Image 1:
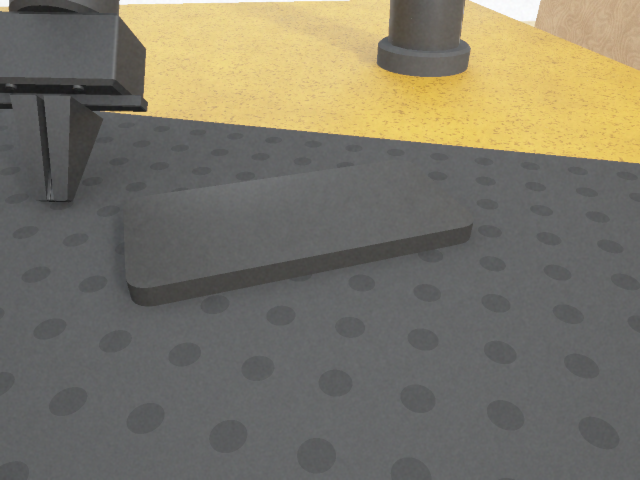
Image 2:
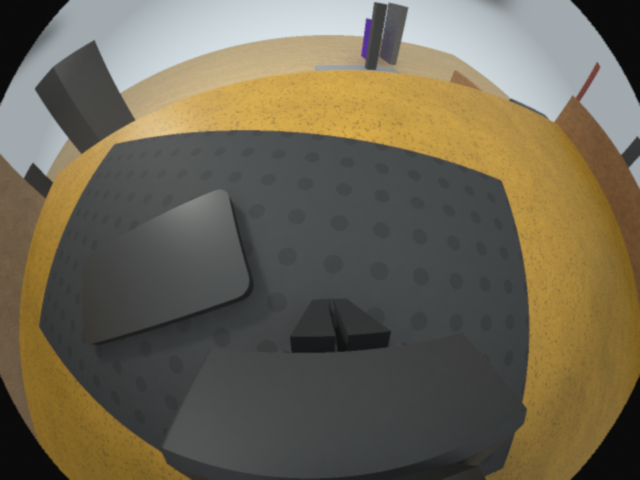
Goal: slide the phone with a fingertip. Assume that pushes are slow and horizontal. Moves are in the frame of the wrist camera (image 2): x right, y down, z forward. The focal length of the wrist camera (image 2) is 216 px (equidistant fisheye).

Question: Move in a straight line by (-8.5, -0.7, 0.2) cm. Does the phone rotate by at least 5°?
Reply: No
